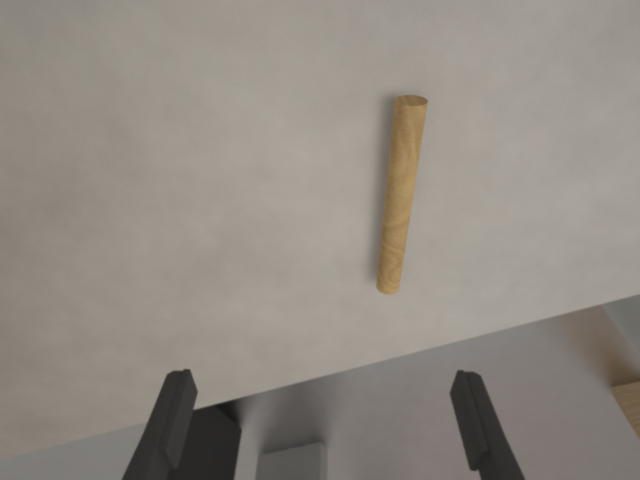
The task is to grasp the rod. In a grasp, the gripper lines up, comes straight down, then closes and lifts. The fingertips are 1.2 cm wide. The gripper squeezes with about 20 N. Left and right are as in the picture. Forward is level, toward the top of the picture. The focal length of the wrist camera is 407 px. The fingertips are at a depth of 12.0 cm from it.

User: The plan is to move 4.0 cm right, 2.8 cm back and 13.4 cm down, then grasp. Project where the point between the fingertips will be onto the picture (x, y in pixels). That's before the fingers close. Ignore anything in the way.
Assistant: (390, 208)

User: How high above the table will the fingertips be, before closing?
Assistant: 0.8 cm

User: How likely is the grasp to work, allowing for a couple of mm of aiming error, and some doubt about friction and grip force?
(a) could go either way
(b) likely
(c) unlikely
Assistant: b

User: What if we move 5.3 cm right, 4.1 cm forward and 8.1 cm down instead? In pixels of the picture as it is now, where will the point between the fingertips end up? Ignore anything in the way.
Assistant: (460, 136)

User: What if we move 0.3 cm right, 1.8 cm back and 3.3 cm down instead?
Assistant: (331, 330)

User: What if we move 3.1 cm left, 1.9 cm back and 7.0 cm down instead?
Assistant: (256, 267)

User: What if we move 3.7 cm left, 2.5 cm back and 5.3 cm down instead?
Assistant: (238, 304)

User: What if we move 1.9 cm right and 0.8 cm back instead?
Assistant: (384, 396)

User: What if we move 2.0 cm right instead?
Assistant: (392, 381)

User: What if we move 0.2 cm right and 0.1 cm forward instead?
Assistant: (328, 378)
